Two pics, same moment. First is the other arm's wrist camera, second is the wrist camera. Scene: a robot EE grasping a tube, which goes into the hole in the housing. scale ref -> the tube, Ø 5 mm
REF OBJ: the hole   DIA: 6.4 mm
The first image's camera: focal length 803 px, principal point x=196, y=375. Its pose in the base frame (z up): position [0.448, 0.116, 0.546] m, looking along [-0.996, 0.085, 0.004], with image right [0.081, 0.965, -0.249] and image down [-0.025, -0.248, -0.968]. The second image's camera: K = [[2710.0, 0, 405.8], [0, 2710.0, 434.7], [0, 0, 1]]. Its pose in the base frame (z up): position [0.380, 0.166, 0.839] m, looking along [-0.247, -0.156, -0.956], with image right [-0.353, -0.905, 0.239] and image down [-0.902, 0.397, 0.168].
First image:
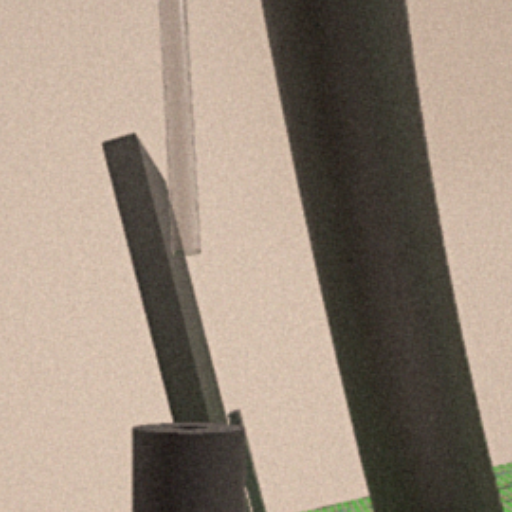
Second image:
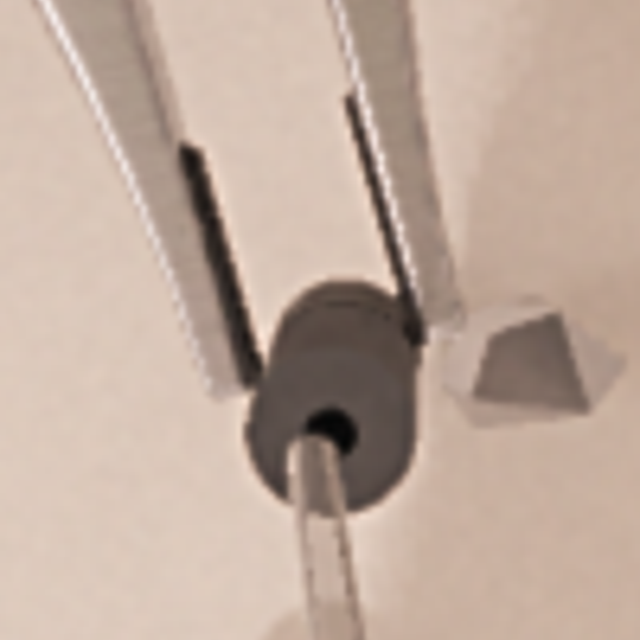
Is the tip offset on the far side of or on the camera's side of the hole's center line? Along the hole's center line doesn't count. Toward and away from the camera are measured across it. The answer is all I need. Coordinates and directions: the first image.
camera's side
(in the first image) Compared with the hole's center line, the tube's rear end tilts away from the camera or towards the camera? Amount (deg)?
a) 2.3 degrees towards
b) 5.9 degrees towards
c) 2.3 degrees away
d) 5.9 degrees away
d
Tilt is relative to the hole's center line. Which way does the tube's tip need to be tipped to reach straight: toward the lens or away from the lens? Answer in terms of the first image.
Away from the lens, by 5.9°.
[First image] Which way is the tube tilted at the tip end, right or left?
Right
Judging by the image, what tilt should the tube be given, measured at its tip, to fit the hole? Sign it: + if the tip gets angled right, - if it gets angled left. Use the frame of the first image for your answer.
-3.5°
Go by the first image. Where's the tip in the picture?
x=186, y=252
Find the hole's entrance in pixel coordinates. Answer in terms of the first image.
x=188, y=427
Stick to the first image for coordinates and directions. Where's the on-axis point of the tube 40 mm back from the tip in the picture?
x=174, y=27
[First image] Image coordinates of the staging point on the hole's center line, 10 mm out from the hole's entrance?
x=189, y=370
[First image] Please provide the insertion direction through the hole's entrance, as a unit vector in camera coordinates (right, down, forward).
[0.00, 1.00, 0.02]
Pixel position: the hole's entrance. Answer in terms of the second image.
x=330, y=433
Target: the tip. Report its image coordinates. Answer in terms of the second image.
x=312, y=458
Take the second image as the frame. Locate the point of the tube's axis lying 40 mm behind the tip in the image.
x=330, y=592
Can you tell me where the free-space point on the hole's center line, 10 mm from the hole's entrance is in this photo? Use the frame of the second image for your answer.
x=327, y=453
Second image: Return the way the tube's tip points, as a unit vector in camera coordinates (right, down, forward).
[-0.07, -0.29, 0.95]
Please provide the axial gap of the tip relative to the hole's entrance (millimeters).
30 mm
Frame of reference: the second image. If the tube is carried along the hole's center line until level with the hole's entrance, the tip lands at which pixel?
x=324, y=399
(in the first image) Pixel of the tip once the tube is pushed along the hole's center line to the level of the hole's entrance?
x=186, y=429
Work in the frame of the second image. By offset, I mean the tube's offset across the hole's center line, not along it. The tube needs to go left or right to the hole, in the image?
Right
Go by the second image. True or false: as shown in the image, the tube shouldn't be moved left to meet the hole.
True
